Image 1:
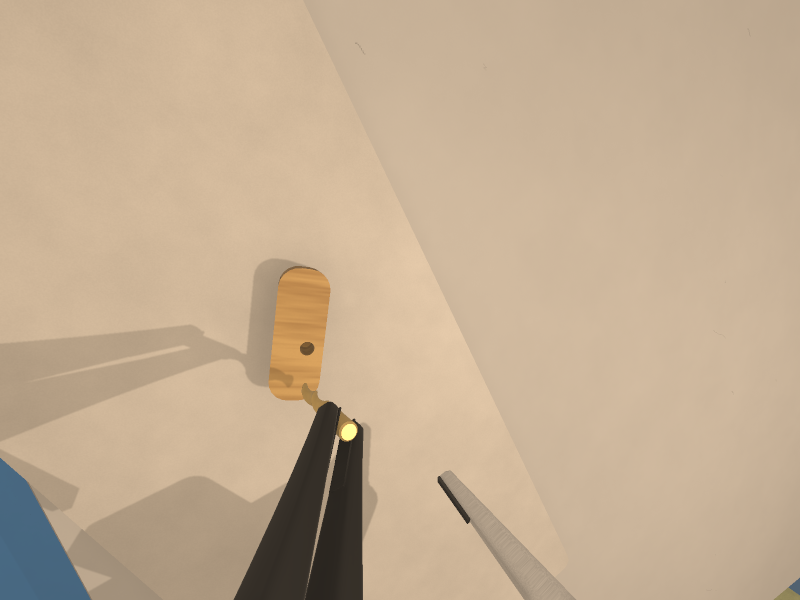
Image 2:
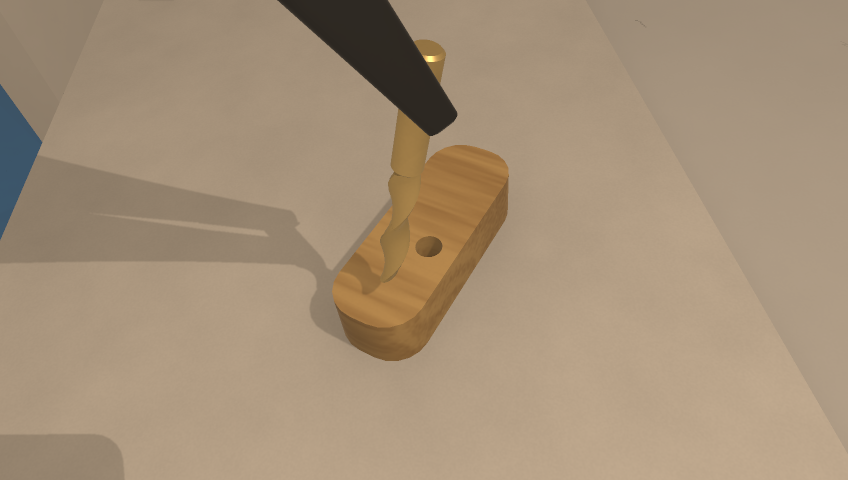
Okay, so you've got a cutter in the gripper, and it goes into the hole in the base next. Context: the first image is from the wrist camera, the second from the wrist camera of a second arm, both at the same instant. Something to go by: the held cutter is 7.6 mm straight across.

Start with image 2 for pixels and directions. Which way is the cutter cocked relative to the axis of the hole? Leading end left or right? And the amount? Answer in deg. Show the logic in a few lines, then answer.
Leading end at (389, 273)
50 mm back along its center line: (415, 119)
If it were straight, that would be at (359, 126)
The difference has a component of 56.6 px right
At about 4.83 px/mm, that's 56.6 / 4.83 = 11.7 mm
Its rear end leans asin(11.7 / 50) = 14° that way, so its leading end points left
=> Left, 14 deg

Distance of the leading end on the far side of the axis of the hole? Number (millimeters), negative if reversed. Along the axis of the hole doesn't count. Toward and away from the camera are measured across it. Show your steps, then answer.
Image 2: leading end at (389, 273), hole at (428, 246)
Image 1: leading end at (304, 389), hole at (307, 348)
Let g be the gap along the axis, d the offset away from image 2's camera, and s the offset to the right in image 2
s ≈ -12.1 mm
In image 2 it looks -5.9 mm out along the axis: 0.64 g + 0.77 d + 0.04 s = -5.9
In image 1 it looks 21.5 mm out along the axis: 0.3 g - 0.9 d - 0.32 s = 21.5
Solving: g = 10.8 mm, d = -16.0 mm
=> -16.0

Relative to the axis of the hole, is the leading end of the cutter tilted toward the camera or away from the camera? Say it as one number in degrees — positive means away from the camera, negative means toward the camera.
-2
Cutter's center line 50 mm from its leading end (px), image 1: (334, 418)
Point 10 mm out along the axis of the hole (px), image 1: (308, 354)
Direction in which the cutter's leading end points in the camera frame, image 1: [-0.50, -0.01, 0.87]
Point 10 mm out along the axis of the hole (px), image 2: (426, 224)
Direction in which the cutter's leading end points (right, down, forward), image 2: [-0.15, 0.69, 0.71]
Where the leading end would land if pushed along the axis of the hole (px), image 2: (394, 296)
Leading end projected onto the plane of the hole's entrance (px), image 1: (303, 382)
